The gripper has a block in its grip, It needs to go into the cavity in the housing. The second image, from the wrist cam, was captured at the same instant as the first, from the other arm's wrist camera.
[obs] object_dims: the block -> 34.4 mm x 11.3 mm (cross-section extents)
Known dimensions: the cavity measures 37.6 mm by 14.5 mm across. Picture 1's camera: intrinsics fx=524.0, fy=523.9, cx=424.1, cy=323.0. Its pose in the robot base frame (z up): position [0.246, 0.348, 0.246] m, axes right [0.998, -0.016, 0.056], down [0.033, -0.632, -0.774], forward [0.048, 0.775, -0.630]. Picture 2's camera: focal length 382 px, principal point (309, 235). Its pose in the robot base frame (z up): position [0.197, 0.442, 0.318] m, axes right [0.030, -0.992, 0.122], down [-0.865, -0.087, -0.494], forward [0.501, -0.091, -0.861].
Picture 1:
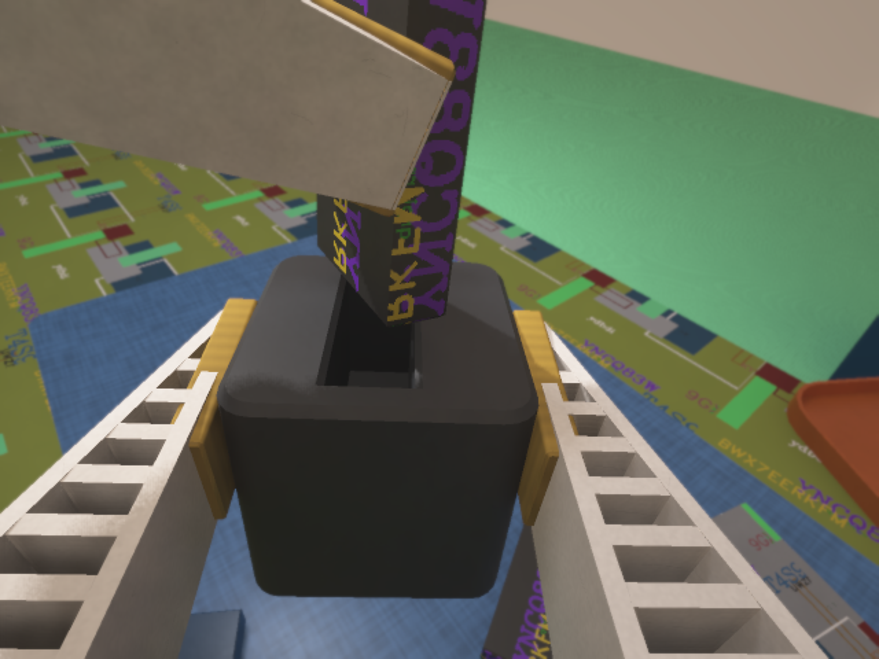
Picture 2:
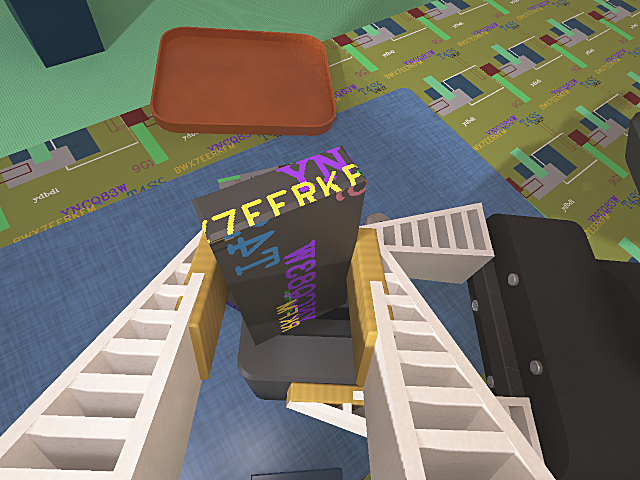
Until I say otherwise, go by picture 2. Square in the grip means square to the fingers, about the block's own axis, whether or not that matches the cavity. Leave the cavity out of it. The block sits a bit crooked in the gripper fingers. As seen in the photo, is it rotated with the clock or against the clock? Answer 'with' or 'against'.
against

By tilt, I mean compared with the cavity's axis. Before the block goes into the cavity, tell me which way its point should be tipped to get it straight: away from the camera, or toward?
Away

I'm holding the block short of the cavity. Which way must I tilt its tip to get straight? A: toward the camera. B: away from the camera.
B

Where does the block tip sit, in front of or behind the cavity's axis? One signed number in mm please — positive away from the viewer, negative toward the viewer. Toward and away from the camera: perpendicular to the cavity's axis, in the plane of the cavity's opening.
-0.8

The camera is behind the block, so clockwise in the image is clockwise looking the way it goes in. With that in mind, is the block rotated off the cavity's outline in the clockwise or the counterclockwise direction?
It's rotated off in the counterclockwise direction.

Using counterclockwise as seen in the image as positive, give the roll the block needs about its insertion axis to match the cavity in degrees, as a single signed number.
-27.5

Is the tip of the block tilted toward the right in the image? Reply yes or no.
yes

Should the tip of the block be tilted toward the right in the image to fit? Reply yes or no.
no
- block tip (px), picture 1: (374, 281)
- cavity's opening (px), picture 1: (376, 317)
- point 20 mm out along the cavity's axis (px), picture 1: (377, 216)
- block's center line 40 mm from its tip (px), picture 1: (386, 49)
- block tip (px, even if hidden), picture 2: (295, 311)
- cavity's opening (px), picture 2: (313, 313)
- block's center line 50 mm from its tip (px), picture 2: (286, 235)
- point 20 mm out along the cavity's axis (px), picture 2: (316, 292)
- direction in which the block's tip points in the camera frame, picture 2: [0.02, 0.54, 0.84]
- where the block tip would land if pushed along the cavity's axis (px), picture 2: (295, 314)
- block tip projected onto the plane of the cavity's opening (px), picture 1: (374, 299)

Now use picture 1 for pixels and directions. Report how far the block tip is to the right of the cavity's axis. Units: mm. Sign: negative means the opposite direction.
-0.4

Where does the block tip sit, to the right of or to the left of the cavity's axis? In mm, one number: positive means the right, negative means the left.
-0.4
